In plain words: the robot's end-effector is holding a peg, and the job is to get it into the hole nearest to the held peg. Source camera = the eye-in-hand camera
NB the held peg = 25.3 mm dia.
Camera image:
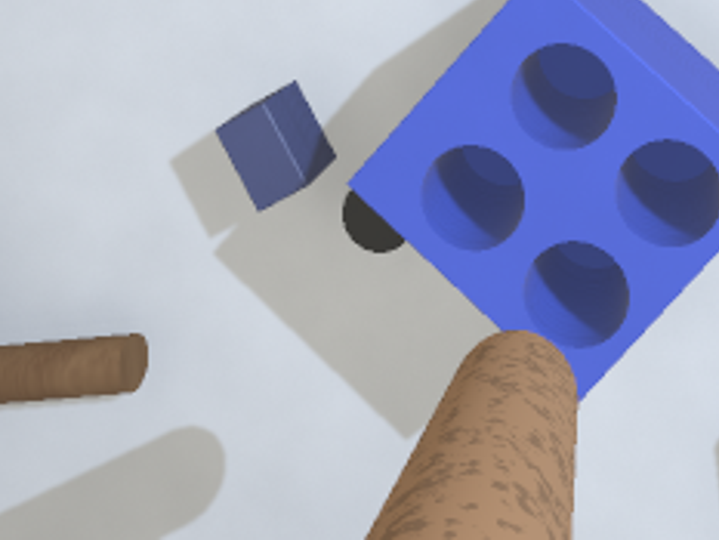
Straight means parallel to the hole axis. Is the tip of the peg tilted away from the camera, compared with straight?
Yes

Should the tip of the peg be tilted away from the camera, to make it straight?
No

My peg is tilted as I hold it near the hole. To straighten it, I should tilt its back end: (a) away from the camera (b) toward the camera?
a

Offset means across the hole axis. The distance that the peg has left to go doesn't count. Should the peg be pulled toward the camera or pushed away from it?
pushed

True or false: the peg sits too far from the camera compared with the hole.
False

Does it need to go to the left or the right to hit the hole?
right

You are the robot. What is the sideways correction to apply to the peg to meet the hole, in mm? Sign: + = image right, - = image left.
+6.8 mm

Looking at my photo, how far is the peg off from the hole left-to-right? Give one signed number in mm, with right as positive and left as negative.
-6.8 mm
